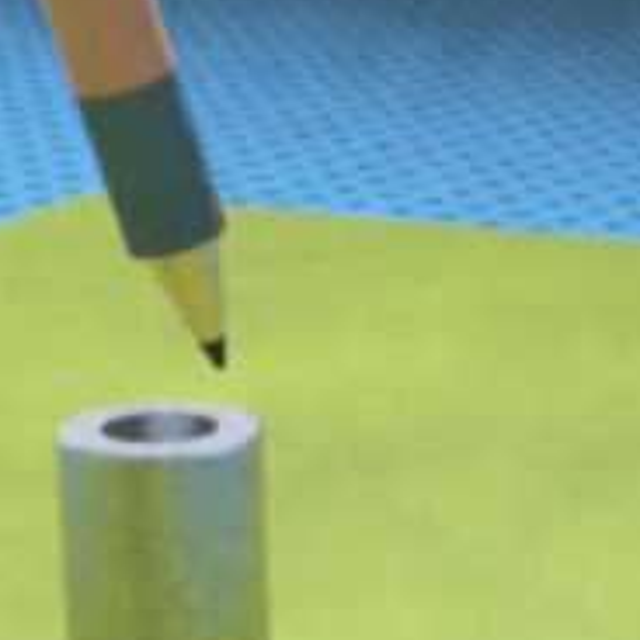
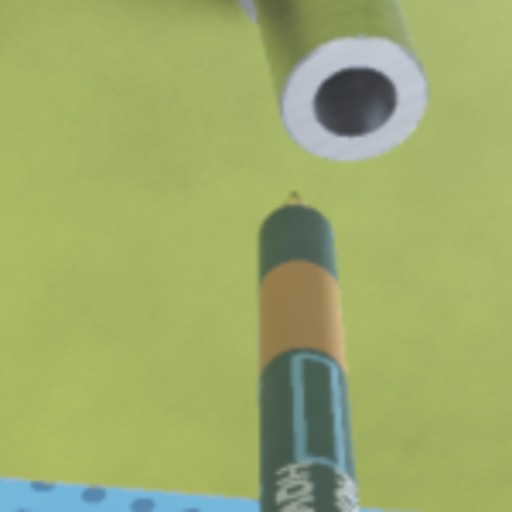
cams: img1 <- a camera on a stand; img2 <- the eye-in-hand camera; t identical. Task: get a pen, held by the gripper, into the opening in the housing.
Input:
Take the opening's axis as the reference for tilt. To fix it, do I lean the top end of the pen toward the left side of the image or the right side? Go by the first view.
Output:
Right side
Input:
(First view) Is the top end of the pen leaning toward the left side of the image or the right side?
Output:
Left side
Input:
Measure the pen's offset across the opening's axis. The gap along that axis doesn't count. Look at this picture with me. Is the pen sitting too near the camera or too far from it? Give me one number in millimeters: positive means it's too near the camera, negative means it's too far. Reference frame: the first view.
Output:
+10.2 mm
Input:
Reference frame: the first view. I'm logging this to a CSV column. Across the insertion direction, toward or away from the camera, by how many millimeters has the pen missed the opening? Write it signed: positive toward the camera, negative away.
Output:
10.2
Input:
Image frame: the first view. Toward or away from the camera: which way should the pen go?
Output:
Away from the camera
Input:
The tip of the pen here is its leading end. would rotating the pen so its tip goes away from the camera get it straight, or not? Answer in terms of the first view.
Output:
no
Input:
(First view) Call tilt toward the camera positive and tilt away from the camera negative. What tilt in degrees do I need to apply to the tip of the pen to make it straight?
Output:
+5°
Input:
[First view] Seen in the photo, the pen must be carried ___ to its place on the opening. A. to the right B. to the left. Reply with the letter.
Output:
B
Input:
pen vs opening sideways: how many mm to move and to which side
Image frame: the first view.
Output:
5.7 mm, left
